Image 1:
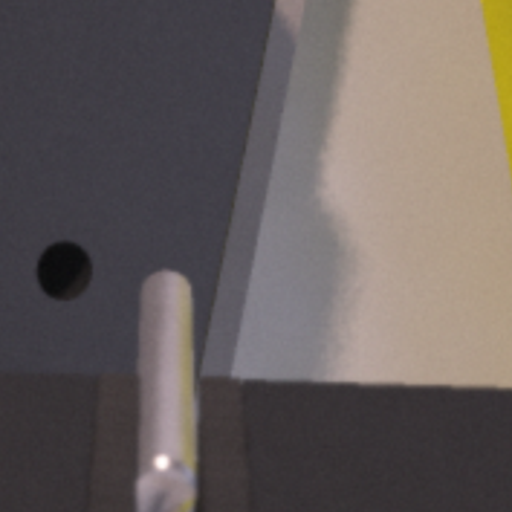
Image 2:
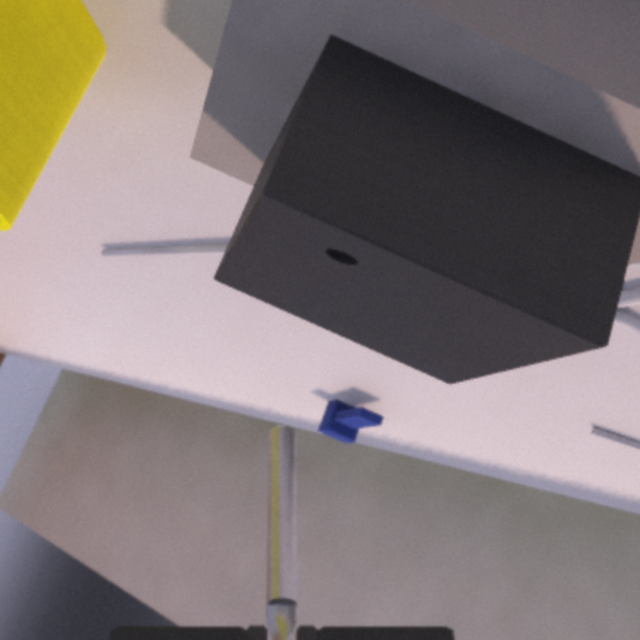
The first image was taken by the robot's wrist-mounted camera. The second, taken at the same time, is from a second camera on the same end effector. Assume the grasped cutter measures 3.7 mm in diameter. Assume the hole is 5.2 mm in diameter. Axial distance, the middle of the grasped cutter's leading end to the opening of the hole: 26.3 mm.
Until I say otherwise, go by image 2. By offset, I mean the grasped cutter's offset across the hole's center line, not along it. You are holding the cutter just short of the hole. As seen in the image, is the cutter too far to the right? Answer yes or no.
Yes
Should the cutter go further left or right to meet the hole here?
left
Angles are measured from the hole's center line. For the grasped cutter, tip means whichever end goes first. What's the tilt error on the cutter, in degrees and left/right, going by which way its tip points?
18° left
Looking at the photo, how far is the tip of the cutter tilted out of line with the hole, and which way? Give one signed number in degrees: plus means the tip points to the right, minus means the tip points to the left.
-18°
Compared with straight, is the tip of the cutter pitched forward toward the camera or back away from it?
The tip is pitched back away from the camera.
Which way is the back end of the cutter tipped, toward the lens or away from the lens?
Toward the lens
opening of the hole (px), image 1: (64, 270)
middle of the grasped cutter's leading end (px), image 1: (166, 291)
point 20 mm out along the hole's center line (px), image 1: (146, 275)
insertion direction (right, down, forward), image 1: [-0.37, 0.20, 0.91]
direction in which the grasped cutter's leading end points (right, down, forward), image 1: [0.02, -0.24, 0.97]
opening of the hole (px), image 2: (341, 257)
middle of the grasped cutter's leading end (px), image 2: (281, 431)
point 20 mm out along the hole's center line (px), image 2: (292, 385)
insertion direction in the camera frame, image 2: [0.37, -0.85, 0.37]
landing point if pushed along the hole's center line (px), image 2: (347, 257)
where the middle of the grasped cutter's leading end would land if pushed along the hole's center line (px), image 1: (54, 283)
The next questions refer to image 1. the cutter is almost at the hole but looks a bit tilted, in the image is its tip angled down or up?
its tip is angled up.
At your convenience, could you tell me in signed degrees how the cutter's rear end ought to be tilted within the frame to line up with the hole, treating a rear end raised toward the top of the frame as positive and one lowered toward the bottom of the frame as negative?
+28°
